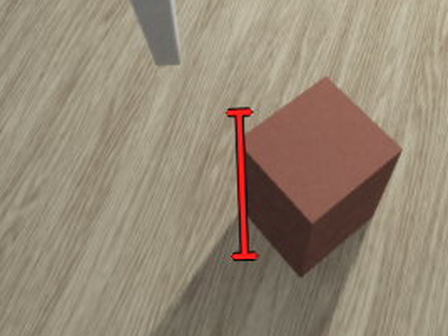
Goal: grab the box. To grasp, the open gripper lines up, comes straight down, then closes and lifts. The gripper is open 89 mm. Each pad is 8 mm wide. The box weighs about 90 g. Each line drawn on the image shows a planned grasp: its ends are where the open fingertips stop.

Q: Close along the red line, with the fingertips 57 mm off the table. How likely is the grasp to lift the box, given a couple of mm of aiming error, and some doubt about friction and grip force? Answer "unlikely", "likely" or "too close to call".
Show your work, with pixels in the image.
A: Open fingertips: (239, 112) and (244, 256)
Way in: clear.
The fingers overlap it by 41 mm from their tips.
They meet a corner or a slope.
That's too steep for friction to hold.
Answer: unlikely
